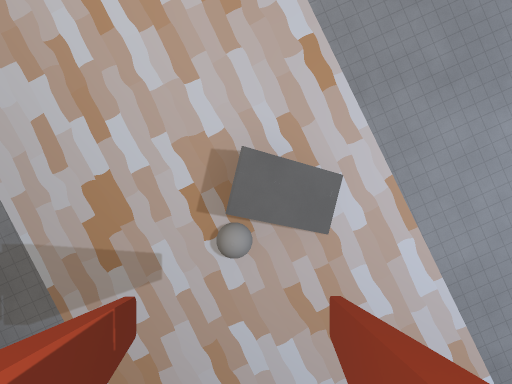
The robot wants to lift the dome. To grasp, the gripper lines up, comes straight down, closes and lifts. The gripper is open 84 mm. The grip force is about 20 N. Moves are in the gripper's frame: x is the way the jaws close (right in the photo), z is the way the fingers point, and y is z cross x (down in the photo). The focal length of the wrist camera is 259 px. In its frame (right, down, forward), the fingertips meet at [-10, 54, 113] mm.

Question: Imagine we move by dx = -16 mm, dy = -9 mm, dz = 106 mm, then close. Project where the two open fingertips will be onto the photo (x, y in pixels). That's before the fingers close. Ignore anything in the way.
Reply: [174, 242] and [274, 241]

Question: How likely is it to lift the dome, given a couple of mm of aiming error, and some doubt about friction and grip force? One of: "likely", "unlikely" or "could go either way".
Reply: could go either way
